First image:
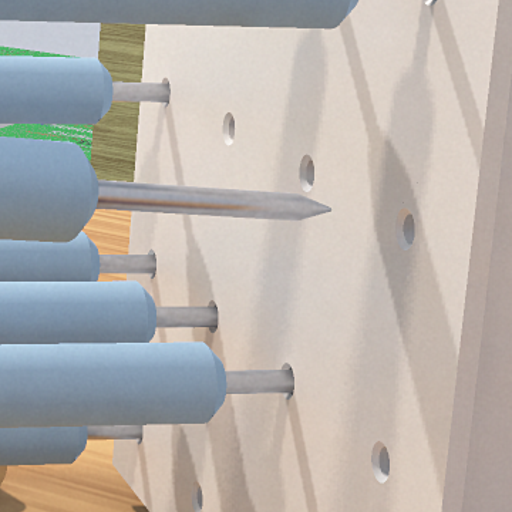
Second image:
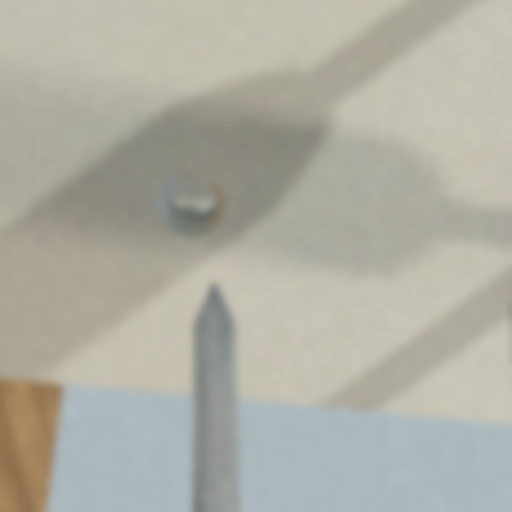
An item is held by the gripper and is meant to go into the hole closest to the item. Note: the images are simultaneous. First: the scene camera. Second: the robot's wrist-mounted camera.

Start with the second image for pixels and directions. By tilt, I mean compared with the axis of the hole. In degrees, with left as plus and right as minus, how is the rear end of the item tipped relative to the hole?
-7°
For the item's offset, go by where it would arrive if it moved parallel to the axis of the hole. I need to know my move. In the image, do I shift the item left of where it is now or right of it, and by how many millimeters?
Left of it, 2.6 mm
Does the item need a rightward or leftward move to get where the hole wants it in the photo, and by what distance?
Leftward, 2.6 mm
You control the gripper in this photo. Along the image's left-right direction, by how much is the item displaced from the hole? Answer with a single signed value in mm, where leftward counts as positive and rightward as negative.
-2.6 mm
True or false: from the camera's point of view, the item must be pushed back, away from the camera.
False
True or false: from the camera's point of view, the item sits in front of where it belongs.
False
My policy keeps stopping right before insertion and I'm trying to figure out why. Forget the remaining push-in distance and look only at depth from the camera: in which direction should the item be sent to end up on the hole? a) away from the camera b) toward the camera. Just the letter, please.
b
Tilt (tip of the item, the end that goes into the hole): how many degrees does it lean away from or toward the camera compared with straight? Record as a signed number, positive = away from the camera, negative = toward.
-12°
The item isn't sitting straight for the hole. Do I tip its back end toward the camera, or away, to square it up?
Toward
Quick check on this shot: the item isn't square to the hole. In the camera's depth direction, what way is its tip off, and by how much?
Toward the camera, 12°
